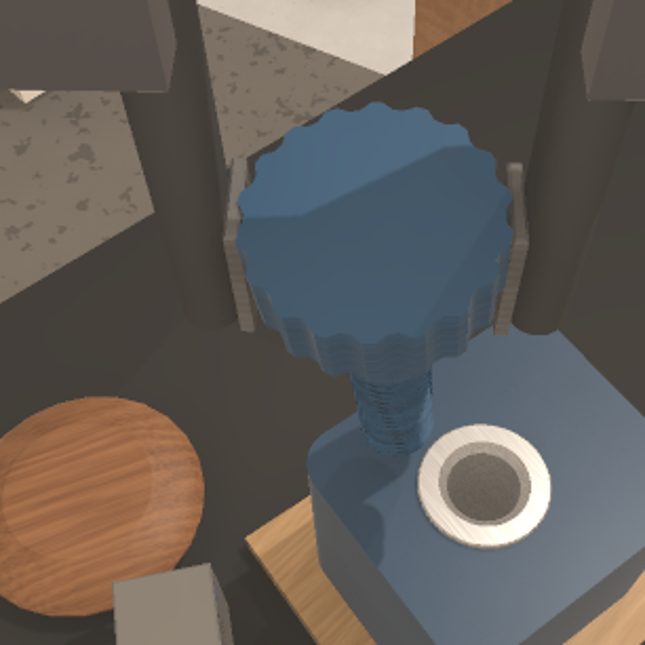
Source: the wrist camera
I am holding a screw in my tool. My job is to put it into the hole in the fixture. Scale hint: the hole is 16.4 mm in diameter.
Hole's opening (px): (484, 482)
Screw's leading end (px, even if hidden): (397, 423)
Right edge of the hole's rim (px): (521, 489)
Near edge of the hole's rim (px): (480, 517)
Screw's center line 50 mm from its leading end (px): (385, 322)
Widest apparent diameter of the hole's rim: 75 px
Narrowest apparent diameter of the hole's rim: 67 px
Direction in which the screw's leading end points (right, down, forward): [0.06, 0.37, 0.93]
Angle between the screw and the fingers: 9 degrees
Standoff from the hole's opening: 8.2 mm
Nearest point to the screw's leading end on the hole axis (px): (489, 467)
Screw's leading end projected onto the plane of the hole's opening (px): (396, 440)
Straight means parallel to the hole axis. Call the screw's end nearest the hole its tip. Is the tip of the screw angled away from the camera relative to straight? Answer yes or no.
yes
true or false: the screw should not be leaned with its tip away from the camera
true
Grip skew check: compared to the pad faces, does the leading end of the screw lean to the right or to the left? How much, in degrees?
Right, 4 degrees
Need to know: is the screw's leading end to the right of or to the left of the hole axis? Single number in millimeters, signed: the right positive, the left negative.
-20.9
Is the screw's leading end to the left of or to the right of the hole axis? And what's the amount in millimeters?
Left, 20.9 mm
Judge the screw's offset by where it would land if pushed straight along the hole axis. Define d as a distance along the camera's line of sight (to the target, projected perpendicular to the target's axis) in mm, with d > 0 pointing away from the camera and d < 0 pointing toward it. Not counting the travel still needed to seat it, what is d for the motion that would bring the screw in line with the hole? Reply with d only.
-6.7
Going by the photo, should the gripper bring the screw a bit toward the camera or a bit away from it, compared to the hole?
A bit toward the camera, 6.7 mm.
